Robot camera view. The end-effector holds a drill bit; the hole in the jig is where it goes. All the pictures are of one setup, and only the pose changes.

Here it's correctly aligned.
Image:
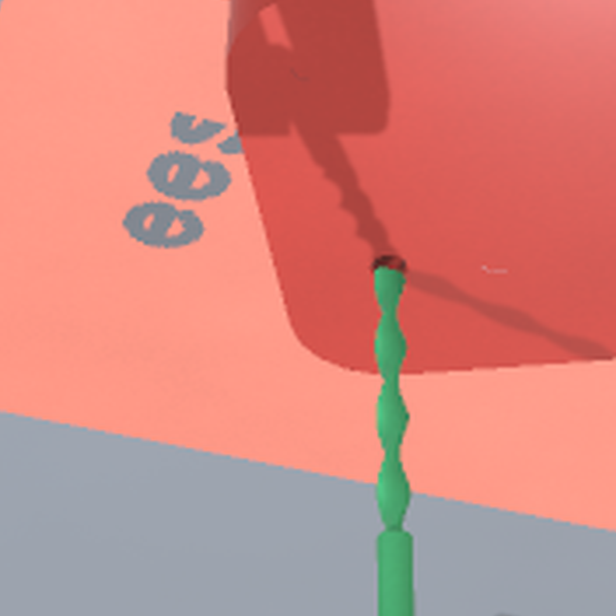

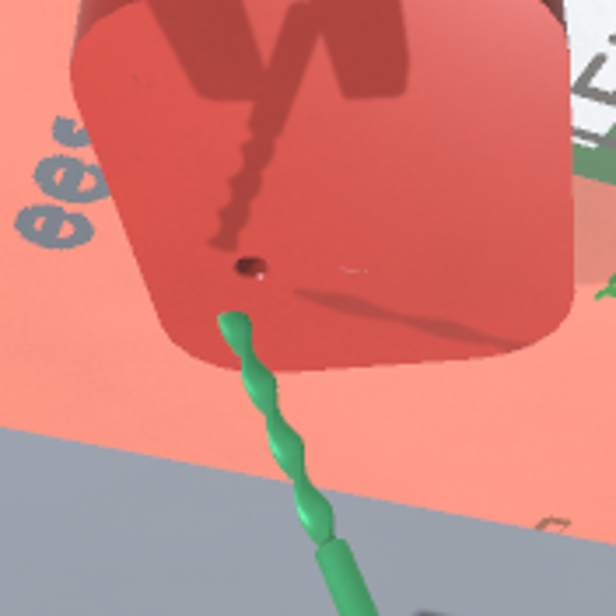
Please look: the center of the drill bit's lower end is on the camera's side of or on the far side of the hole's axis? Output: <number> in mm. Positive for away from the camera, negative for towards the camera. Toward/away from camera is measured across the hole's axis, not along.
0
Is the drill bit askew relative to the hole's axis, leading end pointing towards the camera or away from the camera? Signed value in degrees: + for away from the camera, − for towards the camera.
8
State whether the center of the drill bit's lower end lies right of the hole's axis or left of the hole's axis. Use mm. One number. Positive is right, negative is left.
-2
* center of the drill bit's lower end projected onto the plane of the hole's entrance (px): (235, 266)
